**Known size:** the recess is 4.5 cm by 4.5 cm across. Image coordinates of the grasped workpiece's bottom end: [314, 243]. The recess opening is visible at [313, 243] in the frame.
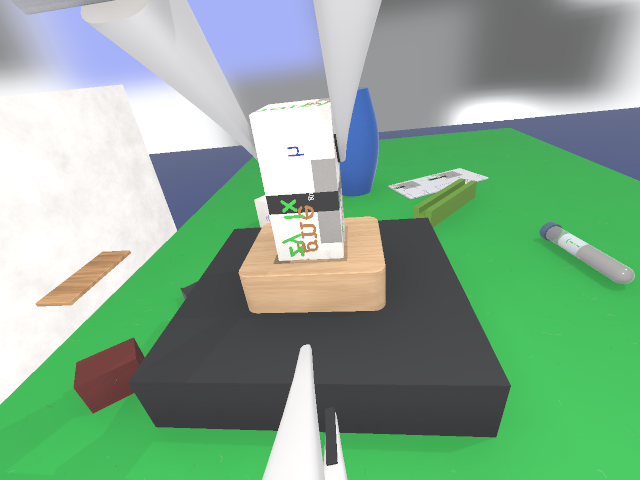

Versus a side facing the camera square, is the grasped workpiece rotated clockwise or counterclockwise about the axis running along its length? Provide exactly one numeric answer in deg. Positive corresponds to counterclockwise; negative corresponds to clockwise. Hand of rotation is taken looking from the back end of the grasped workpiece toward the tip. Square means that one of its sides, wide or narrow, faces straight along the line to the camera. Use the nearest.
-10
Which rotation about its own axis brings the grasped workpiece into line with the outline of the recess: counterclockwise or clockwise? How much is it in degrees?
0°
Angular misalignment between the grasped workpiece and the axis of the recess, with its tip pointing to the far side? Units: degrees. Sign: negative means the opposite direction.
0
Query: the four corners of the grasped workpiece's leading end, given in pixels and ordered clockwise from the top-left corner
[290, 230], [344, 227], [343, 258], [279, 261]
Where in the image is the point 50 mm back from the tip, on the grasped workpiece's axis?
[304, 169]
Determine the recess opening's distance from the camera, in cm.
20.5 cm
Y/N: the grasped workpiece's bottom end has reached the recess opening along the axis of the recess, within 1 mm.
Yes
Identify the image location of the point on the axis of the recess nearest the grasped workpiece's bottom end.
[313, 242]
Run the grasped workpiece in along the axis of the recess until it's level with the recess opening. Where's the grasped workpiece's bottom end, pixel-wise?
[314, 243]
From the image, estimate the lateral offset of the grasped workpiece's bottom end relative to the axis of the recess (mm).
0.7 mm
